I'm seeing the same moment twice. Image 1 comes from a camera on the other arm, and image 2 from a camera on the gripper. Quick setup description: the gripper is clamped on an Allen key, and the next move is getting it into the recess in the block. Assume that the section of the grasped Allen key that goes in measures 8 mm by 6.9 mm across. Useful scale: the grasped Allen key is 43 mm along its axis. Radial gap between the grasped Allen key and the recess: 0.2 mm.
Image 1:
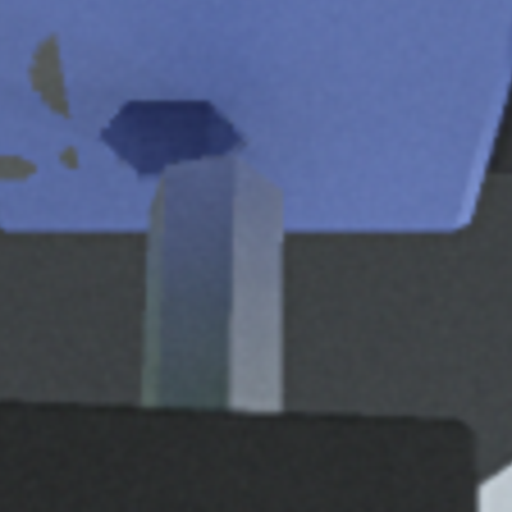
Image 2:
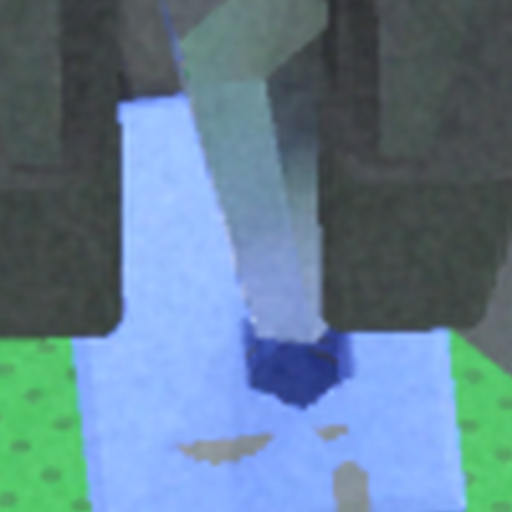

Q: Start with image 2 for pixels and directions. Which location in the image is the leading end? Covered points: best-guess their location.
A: [295, 291]
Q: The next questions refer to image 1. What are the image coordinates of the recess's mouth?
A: [170, 141]
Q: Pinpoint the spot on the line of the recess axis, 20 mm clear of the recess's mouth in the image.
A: [168, 466]
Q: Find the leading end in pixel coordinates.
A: [215, 192]
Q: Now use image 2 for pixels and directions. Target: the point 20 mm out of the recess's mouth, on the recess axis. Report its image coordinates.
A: [310, 213]
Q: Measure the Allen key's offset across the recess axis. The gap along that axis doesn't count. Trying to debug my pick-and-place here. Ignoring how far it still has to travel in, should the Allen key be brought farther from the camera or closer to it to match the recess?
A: Closer
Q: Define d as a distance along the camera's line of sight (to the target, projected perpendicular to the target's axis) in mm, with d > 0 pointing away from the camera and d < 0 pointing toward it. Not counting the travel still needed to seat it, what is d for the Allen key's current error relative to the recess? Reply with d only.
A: 3
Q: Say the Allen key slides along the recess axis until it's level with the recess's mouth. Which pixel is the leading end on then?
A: [293, 311]
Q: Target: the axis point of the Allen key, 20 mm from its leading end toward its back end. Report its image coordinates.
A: [266, 152]
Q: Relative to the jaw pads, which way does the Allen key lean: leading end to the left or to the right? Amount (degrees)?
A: 6.8° right
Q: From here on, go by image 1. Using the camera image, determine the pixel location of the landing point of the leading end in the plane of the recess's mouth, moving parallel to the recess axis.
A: [215, 141]
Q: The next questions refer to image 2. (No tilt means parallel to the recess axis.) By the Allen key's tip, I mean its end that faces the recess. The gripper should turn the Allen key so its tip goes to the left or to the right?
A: So the tip goes to the left.
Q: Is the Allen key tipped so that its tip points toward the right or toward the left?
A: Its tip points toward the right.
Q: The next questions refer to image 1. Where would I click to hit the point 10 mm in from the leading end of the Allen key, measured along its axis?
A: [211, 343]
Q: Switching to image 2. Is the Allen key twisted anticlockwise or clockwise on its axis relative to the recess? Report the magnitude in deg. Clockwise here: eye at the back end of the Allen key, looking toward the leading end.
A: 13.5° anticlockwise
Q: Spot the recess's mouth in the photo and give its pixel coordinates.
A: [297, 348]
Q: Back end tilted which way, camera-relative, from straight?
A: Toward the camera.
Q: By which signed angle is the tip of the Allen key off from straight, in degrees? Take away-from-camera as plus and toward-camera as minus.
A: +2.4°
